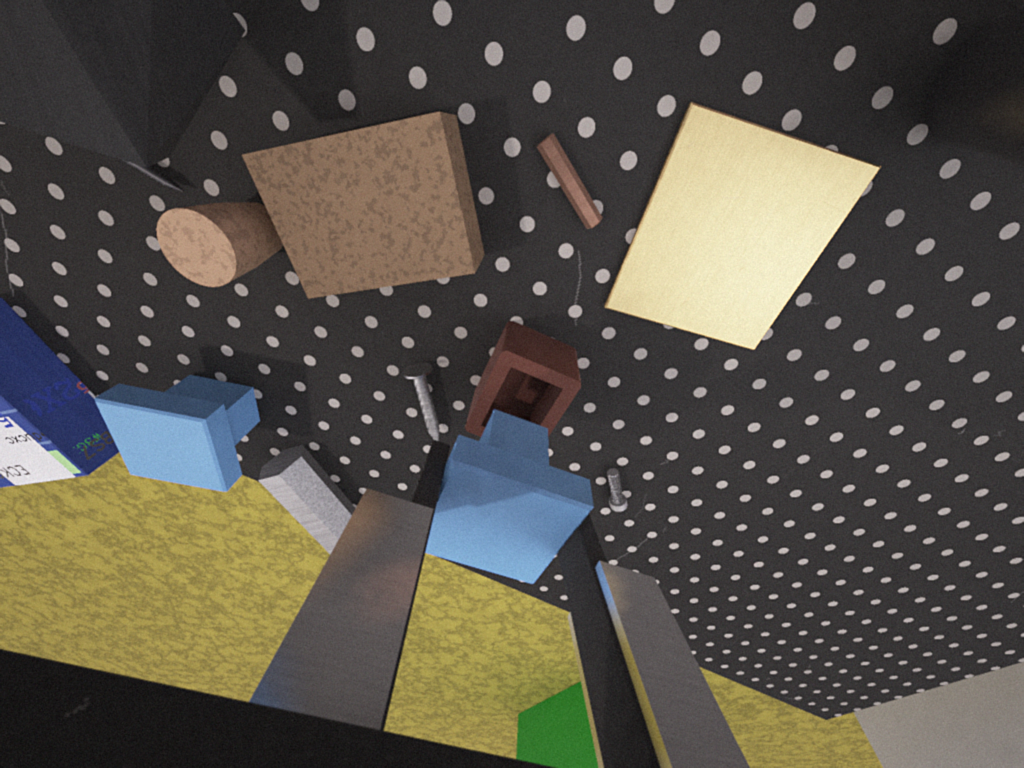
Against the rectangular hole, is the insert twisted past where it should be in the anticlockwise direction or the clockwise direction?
anticlockwise
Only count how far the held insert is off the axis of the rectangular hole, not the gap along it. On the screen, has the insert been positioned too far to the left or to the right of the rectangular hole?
It has been positioned too far to the left.
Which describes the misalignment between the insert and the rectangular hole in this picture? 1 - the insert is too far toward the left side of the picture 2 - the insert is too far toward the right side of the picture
1
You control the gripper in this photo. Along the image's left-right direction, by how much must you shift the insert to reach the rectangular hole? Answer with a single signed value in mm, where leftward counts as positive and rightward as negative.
-3.9 mm
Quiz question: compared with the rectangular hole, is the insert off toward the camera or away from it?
Away from it
